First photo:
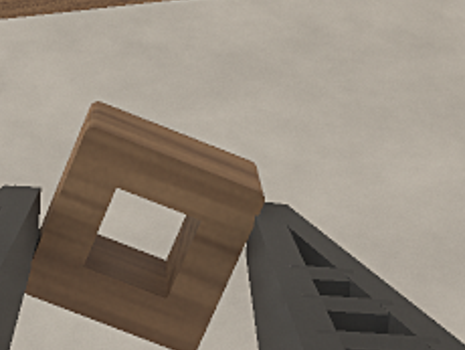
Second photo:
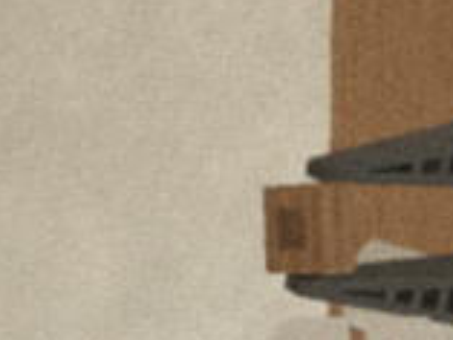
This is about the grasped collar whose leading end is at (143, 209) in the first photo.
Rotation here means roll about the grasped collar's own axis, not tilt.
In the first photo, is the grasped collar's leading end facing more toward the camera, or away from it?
Away

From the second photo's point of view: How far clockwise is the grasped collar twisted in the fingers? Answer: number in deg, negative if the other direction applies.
-18.7
